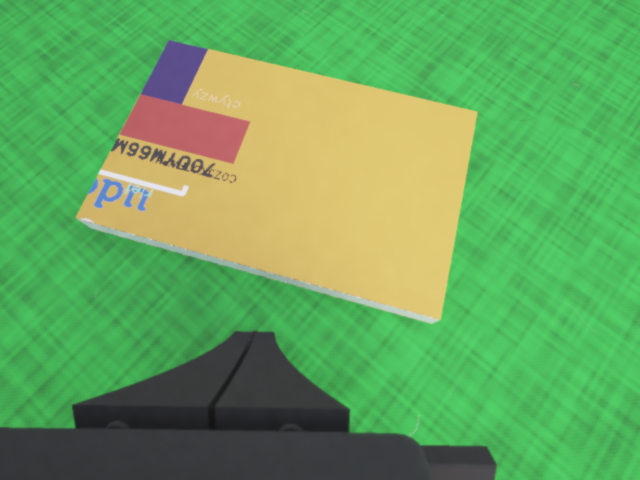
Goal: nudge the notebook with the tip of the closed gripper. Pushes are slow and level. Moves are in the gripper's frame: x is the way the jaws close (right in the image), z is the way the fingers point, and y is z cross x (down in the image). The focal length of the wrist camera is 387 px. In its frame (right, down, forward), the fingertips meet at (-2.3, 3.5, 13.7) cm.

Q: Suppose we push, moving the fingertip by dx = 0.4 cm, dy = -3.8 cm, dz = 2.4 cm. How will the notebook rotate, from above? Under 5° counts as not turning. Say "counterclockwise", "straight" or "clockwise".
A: straight

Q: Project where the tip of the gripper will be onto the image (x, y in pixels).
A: (274, 220)
